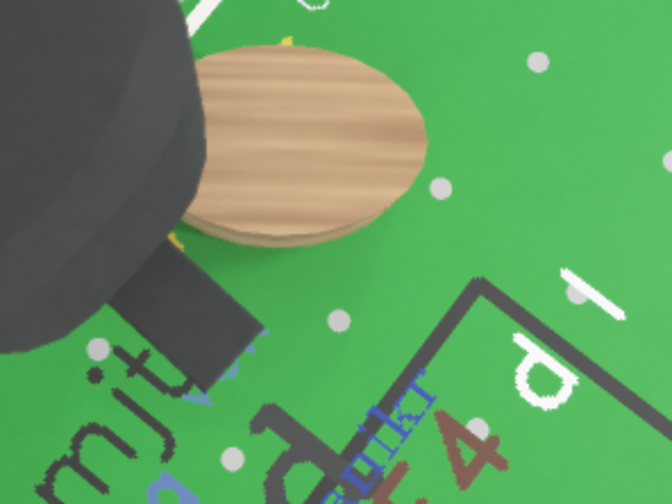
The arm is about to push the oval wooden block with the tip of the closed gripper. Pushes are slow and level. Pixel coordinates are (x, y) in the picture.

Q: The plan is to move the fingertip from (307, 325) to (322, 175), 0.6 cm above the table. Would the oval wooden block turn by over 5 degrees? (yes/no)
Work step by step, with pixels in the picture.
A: In the picture, it goes mostly up.
The center of mass is at (277, 151). Projected to the push's height, it's at (276, 157).
The push's line passes right of the center of mass.
Pushing up, right of the center of mass, turns it counterclockwise.
Answer: yes
